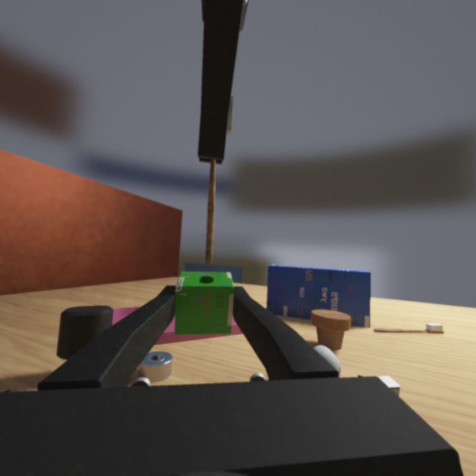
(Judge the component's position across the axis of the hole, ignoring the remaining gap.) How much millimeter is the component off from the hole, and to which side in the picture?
1 mm to the right
